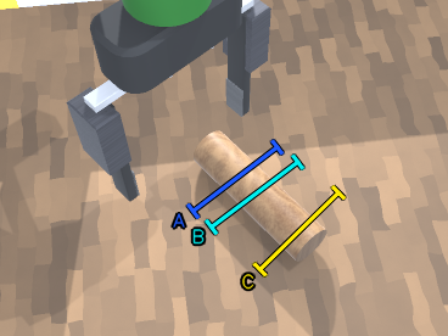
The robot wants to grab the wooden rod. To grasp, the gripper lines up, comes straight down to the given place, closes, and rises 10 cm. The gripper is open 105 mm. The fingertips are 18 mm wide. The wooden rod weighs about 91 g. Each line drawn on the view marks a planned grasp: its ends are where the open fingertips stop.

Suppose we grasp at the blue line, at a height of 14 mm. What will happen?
It's held firmly, and lifts cleanly.
